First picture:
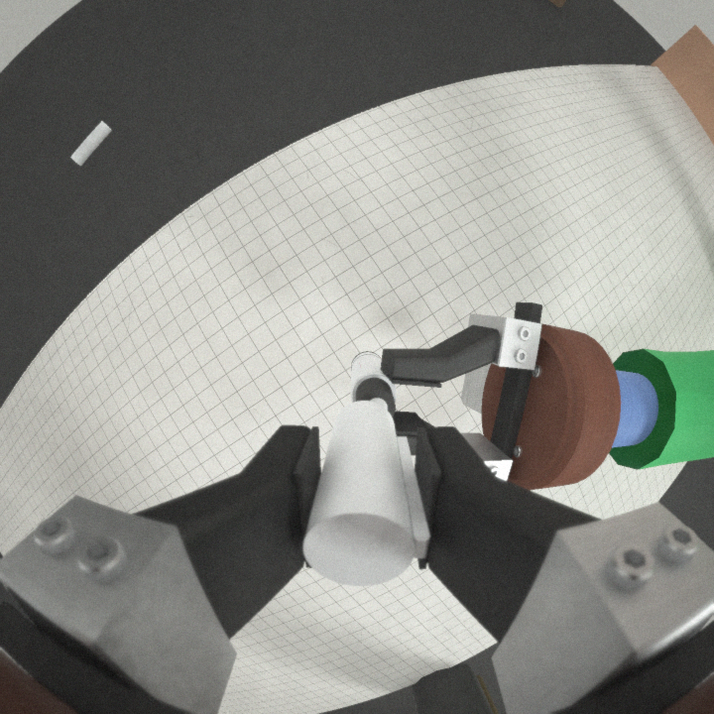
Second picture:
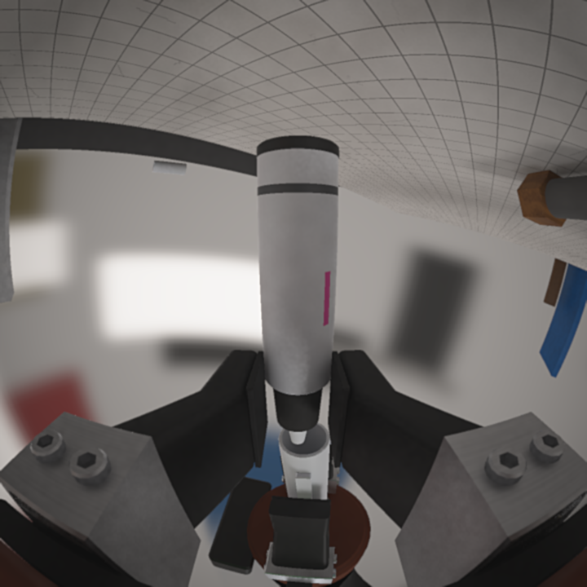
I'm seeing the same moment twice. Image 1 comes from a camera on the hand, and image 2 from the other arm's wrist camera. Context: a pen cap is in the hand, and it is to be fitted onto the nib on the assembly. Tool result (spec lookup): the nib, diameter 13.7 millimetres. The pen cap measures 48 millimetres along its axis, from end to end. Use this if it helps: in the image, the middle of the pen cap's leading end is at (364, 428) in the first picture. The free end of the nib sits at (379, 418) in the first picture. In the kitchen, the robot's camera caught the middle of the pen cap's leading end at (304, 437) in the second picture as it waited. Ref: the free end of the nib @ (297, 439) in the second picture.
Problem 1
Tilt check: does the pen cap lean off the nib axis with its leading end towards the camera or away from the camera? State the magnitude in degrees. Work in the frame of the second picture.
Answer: 3° towards
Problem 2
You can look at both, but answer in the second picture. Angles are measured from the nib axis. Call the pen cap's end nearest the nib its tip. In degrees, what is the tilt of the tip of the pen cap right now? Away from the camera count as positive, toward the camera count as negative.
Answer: -3°
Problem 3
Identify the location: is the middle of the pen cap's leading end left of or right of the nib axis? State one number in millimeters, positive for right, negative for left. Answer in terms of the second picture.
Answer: 2
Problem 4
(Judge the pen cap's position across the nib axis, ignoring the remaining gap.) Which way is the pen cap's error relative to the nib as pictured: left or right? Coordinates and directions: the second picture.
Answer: Right
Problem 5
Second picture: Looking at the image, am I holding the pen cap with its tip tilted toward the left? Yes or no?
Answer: Yes
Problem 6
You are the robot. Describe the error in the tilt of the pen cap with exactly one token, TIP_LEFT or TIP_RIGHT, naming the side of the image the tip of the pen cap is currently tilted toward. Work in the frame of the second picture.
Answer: TIP_LEFT
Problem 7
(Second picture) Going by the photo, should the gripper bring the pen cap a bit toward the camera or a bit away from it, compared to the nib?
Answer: A bit toward the camera, 4 mm.
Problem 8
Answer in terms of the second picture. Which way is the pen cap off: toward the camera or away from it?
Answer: Away from the camera, 4 mm.
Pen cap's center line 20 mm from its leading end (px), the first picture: (362, 464)
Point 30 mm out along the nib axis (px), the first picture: (390, 467)
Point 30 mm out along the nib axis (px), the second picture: (297, 486)
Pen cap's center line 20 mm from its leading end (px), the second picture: (305, 467)
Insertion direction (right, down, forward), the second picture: [0.00, -0.95, -0.30]
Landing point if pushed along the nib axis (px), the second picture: (304, 429)
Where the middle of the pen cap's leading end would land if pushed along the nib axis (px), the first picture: (363, 423)
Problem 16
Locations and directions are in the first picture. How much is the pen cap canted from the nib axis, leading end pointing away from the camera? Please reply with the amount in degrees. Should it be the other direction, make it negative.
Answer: -2
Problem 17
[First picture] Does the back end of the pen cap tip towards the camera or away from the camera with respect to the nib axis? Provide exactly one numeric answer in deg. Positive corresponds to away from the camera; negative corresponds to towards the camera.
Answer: 2
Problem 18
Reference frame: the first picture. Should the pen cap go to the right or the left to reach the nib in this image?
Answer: The right
